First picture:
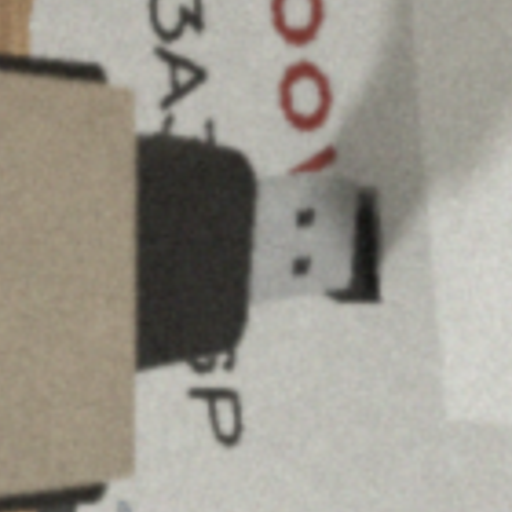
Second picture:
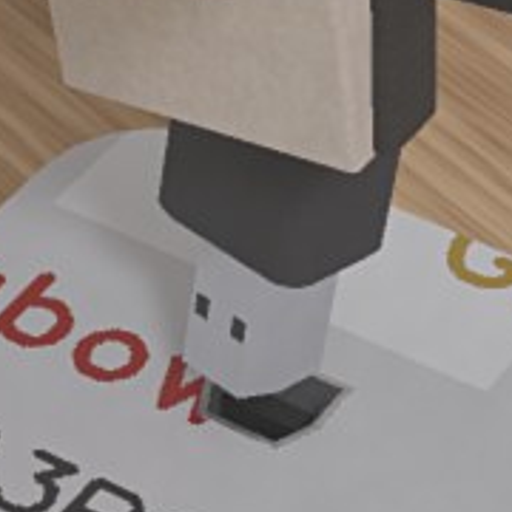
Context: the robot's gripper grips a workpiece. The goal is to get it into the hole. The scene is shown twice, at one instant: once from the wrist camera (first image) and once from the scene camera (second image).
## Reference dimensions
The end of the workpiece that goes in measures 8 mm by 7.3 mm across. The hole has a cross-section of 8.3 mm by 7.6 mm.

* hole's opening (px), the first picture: (342,249)
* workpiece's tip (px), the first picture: (317,225)
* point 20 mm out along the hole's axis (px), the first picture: (110,280)
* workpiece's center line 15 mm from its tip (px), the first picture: (165,246)
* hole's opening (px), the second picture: (267,397)
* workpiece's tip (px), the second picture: (244,364)
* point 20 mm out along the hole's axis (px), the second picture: (286,185)
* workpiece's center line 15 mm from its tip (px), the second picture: (274,191)
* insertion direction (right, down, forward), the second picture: [0.01, 0.71, 0.70]
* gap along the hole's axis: 2.2 mm
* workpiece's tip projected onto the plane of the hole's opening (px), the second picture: (242,386)
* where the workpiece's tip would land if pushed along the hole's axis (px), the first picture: (340,222)
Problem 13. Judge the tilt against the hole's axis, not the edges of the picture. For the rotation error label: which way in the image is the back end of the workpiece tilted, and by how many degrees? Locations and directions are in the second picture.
Right, 4°
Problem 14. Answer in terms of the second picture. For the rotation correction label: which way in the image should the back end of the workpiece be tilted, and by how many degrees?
Left, 4°
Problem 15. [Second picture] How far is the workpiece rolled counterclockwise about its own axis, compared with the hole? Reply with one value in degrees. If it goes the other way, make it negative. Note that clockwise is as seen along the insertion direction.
-13
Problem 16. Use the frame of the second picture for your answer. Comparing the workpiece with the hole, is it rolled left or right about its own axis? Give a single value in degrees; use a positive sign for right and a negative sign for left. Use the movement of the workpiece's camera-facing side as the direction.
-13
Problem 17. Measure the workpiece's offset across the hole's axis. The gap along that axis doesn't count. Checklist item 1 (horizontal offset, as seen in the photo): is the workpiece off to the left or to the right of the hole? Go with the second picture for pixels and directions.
Left
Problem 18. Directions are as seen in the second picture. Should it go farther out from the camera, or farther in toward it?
Farther in toward the camera, 1.0 mm.
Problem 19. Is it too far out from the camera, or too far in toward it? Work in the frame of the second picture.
Too far out from the camera, 1.0 mm.
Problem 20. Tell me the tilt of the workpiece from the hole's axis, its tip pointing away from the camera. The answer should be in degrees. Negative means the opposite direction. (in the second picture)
-7
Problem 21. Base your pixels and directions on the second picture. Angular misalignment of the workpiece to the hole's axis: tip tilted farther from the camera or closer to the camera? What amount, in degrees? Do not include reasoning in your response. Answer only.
closer, 7°
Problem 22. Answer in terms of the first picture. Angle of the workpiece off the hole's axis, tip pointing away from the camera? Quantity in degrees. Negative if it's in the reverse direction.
8
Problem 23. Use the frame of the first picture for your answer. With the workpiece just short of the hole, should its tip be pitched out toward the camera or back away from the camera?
Out toward the camera
